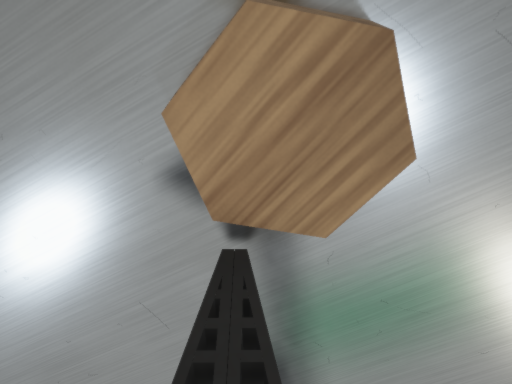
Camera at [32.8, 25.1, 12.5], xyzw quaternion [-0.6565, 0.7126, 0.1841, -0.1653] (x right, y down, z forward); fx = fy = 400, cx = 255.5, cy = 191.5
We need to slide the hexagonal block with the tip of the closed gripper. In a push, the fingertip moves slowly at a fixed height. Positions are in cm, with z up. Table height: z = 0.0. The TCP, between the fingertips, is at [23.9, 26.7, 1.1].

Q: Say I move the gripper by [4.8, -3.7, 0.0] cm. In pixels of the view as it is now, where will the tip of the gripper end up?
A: [343, 123]

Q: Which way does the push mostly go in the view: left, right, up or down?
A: up

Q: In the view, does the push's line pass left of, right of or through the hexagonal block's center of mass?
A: Right of it

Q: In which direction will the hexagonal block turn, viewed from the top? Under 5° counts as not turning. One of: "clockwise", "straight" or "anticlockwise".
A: anticlockwise

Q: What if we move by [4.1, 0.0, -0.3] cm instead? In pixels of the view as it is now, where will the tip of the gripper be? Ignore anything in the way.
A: [221, 150]

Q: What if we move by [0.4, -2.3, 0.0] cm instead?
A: [299, 246]
